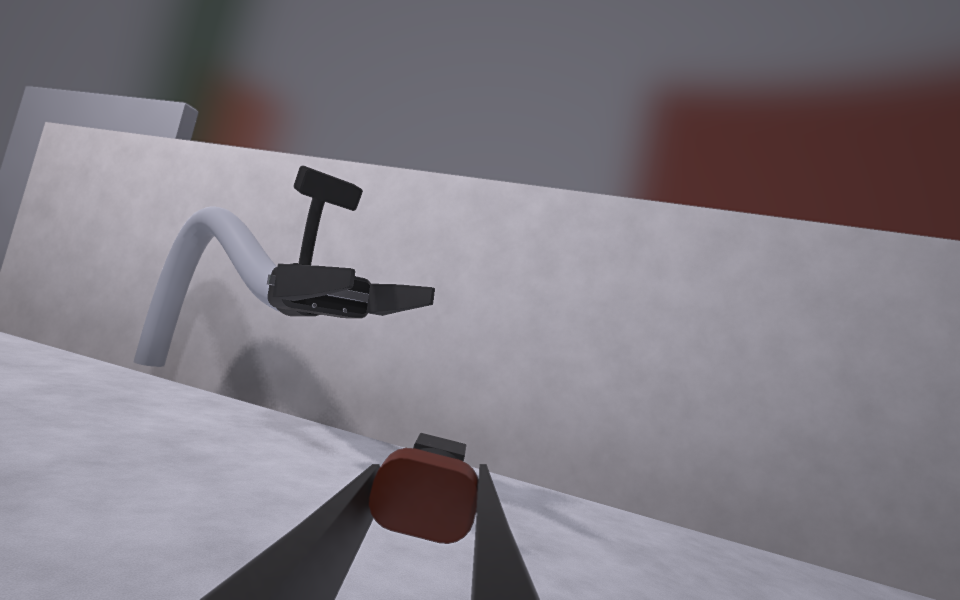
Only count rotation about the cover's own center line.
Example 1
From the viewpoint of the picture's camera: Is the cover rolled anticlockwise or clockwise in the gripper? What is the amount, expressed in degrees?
14° clockwise

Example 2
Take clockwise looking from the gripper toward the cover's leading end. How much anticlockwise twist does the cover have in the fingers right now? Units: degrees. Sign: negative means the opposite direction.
-14
